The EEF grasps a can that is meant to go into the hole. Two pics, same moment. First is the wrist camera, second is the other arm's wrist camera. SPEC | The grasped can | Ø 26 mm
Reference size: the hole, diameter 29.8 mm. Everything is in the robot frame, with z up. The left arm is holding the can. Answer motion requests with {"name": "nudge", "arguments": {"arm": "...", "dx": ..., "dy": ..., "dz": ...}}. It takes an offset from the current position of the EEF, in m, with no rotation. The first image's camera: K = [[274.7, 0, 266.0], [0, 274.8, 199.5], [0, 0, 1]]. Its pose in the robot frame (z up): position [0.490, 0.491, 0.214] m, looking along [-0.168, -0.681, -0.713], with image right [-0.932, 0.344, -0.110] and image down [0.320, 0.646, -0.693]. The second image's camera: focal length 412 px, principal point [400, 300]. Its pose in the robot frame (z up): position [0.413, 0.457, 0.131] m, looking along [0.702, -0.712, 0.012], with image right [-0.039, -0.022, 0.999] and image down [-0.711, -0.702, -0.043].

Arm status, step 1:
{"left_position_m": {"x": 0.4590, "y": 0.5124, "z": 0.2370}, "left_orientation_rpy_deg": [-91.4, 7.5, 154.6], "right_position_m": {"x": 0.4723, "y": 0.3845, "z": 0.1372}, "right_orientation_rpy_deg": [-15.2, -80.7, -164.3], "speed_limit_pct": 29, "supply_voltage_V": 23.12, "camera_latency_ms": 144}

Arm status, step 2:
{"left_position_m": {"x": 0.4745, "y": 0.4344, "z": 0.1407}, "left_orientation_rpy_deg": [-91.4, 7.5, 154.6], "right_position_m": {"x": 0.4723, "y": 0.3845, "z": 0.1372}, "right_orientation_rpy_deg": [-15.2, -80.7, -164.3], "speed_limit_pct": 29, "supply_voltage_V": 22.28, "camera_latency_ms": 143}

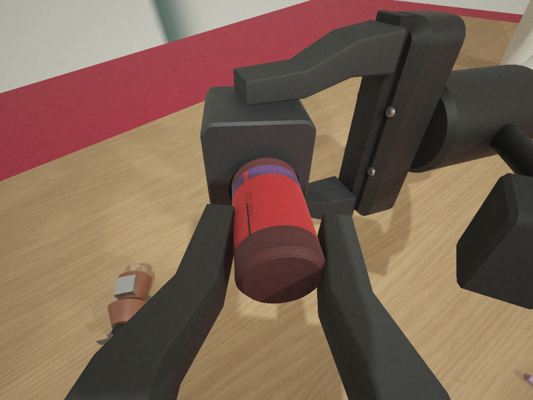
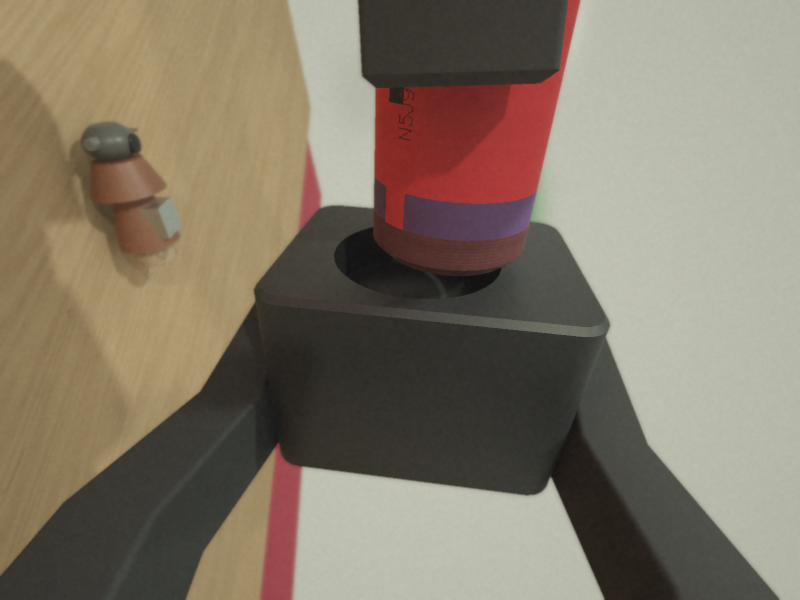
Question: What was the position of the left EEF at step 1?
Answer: {"x": 0.4590, "y": 0.5124, "z": 0.2370}
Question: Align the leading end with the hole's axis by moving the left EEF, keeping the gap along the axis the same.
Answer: {"name": "nudge", "arguments": {"arm": "left", "dx": 0.0004, "dy": 0.0003, "dz": -0.0050}}
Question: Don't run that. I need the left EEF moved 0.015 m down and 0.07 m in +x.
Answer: {"name": "nudge", "arguments": {"arm": "left", "dx": 0.0700, "dy": 0.0000, "dz": -0.0150}}
